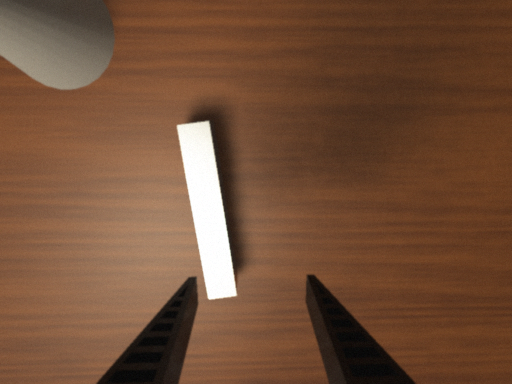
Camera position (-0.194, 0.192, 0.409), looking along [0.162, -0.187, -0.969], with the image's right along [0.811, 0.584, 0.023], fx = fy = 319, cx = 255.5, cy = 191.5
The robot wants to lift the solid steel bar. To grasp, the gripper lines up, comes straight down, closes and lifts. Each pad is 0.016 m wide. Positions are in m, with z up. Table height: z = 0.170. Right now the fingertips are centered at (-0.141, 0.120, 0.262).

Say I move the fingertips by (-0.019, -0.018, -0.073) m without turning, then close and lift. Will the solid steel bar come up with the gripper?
Yes

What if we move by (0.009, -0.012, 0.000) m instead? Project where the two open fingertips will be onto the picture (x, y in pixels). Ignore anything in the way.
(199, 316) and (305, 314)

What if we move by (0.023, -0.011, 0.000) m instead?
(222, 327) and (327, 324)

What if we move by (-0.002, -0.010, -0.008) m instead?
(186, 293) and (289, 291)

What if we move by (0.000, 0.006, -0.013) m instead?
(207, 269) and (308, 268)
